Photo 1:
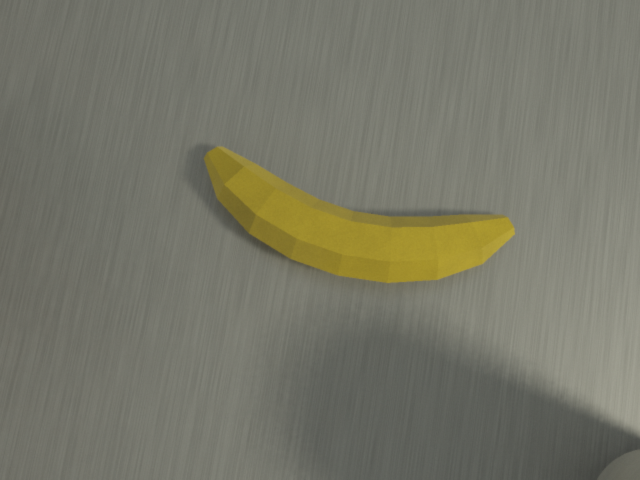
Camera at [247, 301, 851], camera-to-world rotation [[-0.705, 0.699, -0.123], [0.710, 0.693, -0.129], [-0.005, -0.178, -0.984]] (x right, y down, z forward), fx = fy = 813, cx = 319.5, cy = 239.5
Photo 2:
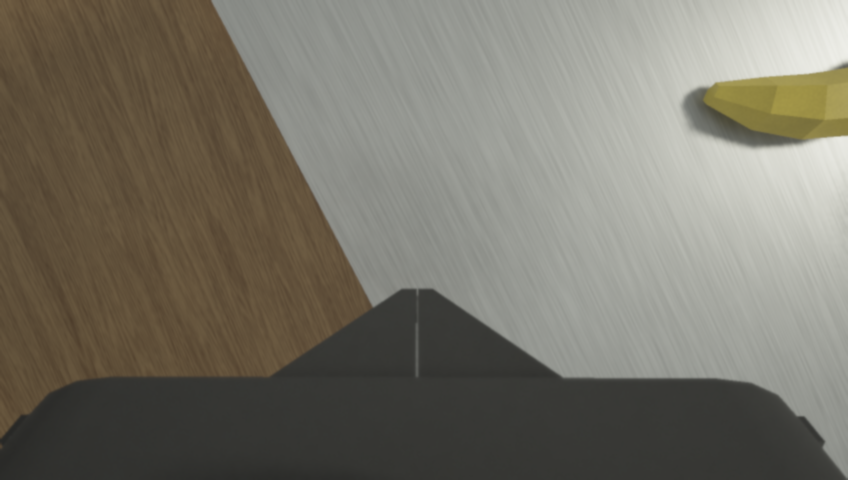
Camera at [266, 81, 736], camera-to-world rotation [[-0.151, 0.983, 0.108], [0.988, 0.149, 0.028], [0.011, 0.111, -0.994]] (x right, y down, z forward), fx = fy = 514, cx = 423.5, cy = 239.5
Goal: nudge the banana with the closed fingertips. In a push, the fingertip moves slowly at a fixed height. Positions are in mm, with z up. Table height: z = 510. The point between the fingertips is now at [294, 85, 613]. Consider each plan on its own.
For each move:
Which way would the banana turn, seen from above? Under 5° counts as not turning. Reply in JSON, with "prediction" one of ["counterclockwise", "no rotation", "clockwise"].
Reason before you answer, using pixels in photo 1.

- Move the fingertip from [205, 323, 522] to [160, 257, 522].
Center of mass: [349, 229]
Path: [435, 350] to [395, 162]
Looking along the push, its line passes 25 mm right of the center of mass.
Pushing on the right turns it counterclockwise.
Answer: {"prediction": "counterclockwise"}

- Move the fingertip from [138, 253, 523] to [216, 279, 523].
Center of mass: [349, 229]
Path: [425, 117] to [337, 292]
Looking along the push, its line passes 7 mm left of the center of mass.
Pushing on the left turns it clockwise.
Answer: {"prediction": "clockwise"}
